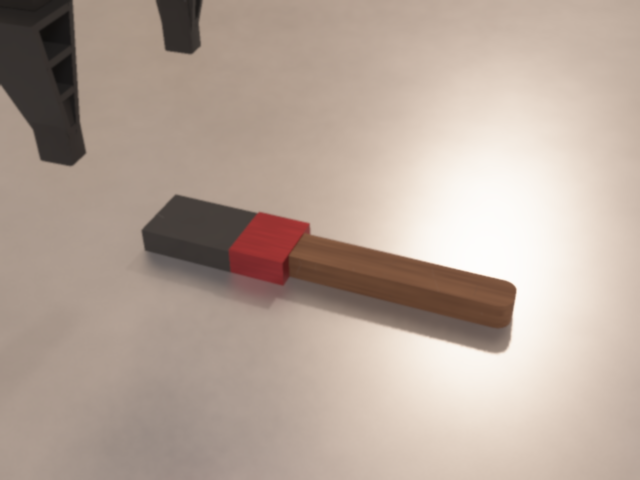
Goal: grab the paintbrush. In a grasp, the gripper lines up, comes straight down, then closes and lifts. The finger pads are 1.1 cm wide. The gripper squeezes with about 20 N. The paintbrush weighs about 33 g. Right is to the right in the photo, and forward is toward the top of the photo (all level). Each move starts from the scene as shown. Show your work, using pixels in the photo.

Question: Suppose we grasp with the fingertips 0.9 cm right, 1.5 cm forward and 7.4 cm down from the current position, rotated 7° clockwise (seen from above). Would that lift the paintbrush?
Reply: Open fingertips: [120, 274] and [224, 175]
Their height above the table: 0.5 cm
Way in: clear.
The fingers overlap it by 0.7 cm from their tips.
Width at the pads: 3.1 cm
Once gripped, the pads press on it head-on.
Weight: about 33 g
Center of mass: [304, 256], 7.0 cm horizontally from the middle of where it's gripped
The pads can hold that.
Answer: Yes.

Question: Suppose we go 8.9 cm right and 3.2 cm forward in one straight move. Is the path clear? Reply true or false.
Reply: Path of the gripper's tip: [129, 96] to [342, 61]
Height above the table: 7.9 cm to 7.9 cm
Nothing is in the way.
Answer: true

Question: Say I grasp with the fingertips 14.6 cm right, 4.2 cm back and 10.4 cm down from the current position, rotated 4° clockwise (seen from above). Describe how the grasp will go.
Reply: Open fingertips: [445, 417] and [495, 287]
Their height above the table: -2.5 cm
Way in: a finger hits the table at [492, 232].
Answer: A finger hits the table on the way in.
